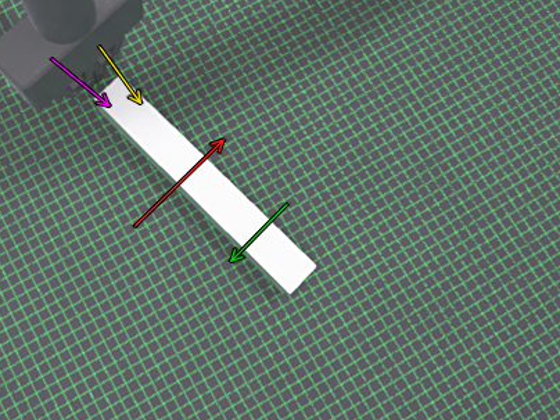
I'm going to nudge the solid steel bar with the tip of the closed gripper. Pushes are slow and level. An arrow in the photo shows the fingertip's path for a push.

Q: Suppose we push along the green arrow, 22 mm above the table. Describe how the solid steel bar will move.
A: It slides, and turns clockwise by about 25° (seen from above).
